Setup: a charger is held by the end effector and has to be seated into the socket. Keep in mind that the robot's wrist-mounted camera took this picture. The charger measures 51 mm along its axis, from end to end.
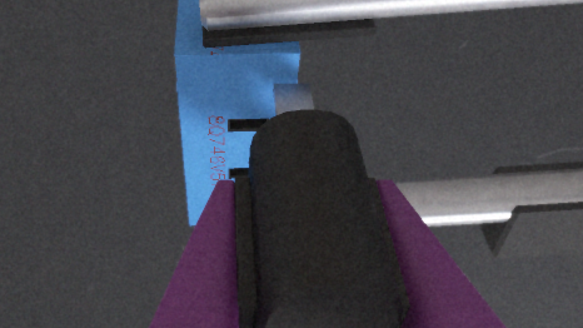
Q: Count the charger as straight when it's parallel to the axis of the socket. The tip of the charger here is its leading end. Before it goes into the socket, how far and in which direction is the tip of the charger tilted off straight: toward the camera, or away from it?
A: 2° away from the camera
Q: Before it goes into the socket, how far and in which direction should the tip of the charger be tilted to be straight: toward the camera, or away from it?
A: 2° toward the camera
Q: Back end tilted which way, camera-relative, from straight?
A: Toward the camera.
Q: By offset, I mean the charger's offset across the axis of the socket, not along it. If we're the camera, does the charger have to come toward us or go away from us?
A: away from us
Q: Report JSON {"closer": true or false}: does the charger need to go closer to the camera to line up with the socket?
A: {"closer": false}
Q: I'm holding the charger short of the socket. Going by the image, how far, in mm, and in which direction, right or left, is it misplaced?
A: 8 mm, right
